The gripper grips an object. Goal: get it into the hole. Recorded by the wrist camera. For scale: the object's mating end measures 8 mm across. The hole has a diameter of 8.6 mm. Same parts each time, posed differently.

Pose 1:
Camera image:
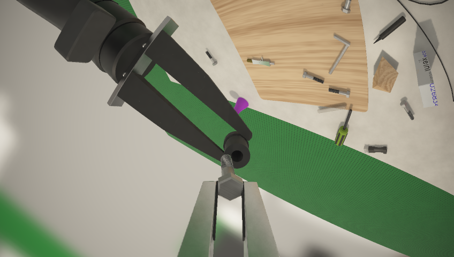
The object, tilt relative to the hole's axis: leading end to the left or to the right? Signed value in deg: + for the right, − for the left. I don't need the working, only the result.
-4

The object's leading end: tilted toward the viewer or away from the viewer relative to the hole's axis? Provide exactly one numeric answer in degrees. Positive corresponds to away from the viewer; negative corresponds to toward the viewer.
-3
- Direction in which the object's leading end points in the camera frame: [-0.05, -0.20, 0.98]

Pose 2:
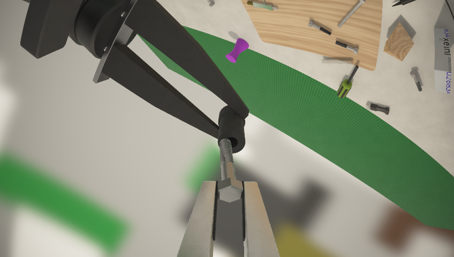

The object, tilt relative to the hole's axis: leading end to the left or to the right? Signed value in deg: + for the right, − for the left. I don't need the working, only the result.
-5

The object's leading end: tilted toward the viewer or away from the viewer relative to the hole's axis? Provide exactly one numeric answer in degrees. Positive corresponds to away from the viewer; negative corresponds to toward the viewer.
-4
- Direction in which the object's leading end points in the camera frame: [-0.07, -0.55, 0.83]

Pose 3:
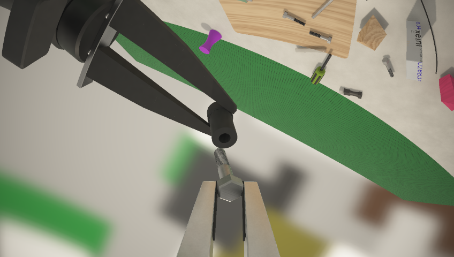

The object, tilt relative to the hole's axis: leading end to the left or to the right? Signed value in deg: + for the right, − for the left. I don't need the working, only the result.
-4

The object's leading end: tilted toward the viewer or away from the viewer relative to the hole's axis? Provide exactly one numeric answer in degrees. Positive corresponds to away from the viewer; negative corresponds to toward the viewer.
12
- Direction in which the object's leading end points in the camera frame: [-0.16, -0.35, 0.92]

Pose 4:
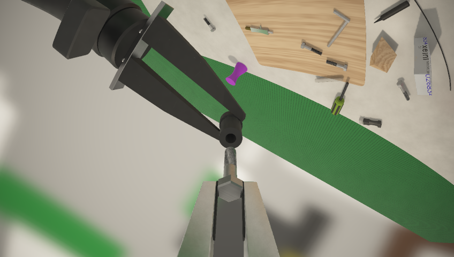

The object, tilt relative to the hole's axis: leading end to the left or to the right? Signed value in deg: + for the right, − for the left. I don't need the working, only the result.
0

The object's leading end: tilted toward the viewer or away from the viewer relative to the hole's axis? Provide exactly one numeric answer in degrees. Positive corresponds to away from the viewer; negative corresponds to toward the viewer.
0
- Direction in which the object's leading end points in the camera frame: [0.02, -0.37, 0.93]

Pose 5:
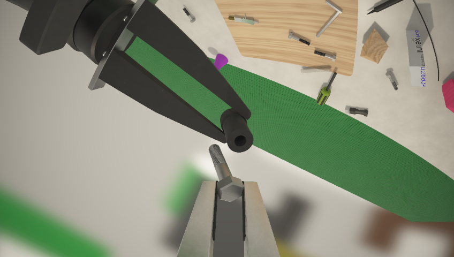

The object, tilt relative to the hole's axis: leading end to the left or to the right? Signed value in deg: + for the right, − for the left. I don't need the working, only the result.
-7

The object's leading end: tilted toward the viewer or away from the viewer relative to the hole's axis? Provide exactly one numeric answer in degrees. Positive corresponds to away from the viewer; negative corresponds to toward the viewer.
-4
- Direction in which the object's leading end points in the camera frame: [-0.26, -0.43, 0.86]

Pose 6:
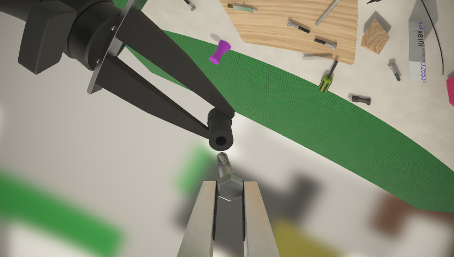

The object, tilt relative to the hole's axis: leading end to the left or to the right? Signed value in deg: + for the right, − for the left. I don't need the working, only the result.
-4

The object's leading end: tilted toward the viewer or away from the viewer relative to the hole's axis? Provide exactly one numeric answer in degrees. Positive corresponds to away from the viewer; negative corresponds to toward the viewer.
15
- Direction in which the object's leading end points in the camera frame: [-0.12, -0.25, 0.96]

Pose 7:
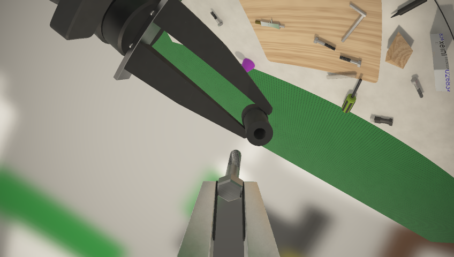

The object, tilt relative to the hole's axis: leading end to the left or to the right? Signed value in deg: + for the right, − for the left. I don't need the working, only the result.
4

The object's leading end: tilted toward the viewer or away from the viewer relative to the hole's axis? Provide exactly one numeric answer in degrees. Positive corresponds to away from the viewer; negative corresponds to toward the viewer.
5
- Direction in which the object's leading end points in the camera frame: [0.11, -0.30, 0.95]

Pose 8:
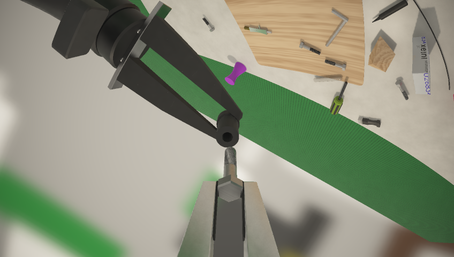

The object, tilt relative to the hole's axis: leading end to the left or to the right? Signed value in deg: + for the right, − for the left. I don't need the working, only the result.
0

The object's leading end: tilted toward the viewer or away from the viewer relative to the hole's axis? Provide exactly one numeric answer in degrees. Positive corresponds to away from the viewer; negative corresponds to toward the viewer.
0
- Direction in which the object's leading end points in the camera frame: [0.02, -0.37, 0.93]
